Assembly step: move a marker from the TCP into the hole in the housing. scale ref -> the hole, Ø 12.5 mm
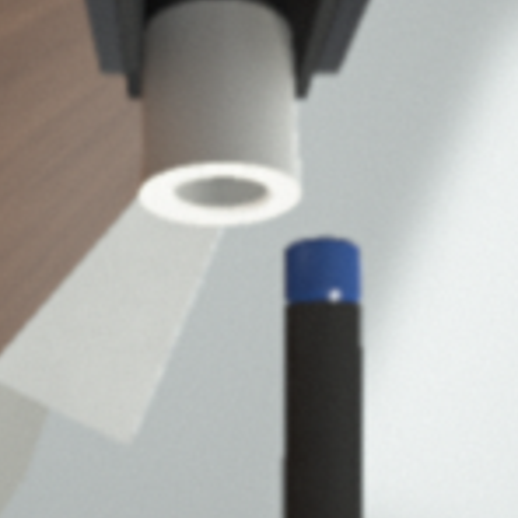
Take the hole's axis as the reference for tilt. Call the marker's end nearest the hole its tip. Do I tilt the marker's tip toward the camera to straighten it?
No.
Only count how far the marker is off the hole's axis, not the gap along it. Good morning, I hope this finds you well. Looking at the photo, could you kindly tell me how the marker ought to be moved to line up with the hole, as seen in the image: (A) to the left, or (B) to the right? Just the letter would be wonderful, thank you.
A
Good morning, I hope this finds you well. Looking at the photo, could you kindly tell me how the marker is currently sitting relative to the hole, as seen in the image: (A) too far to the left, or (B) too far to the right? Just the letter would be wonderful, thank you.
B
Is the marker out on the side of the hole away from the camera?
Yes
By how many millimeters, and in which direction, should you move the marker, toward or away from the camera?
19 mm toward the camera
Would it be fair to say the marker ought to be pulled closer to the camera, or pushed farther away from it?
pulled
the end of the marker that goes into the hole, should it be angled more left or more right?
left
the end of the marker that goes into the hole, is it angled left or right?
right
